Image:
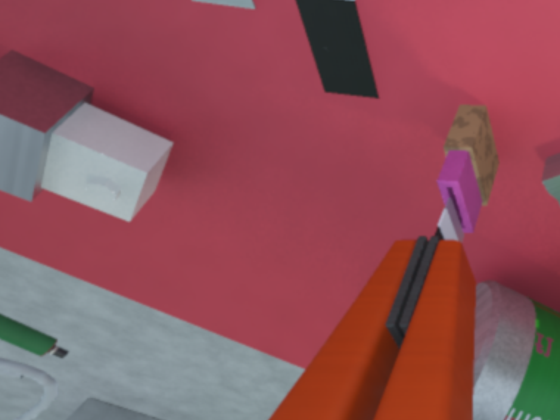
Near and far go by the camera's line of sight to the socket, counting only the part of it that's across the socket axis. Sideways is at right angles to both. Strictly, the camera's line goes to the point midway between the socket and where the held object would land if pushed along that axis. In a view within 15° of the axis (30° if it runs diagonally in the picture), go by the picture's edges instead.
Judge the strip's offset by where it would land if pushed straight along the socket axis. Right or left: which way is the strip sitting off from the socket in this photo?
right
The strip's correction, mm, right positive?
-0.9 mm
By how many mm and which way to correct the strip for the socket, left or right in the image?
0.9 mm left
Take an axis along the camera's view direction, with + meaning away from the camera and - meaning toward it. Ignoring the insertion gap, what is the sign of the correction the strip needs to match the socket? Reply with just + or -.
-
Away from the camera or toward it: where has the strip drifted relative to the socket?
Away from it
